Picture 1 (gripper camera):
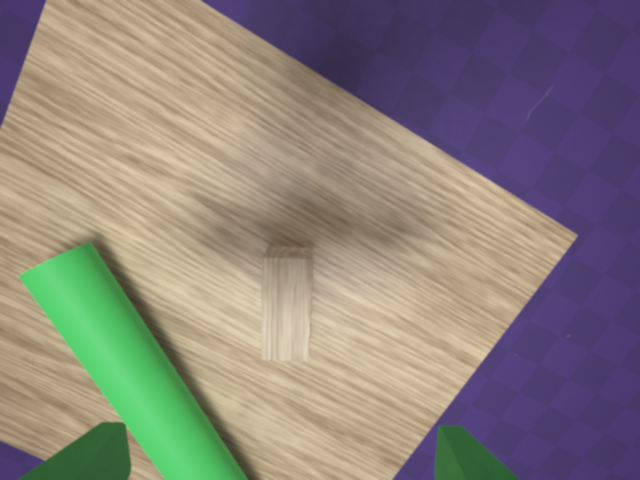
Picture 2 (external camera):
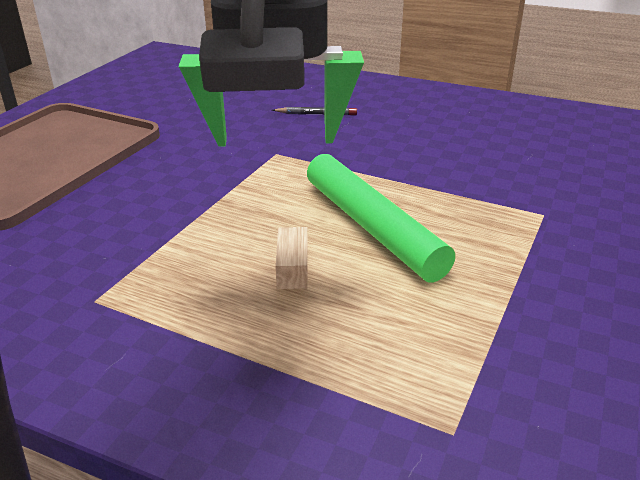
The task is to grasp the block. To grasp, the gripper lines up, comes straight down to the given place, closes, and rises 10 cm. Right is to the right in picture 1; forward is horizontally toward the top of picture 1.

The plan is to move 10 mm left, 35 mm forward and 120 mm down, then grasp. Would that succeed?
No
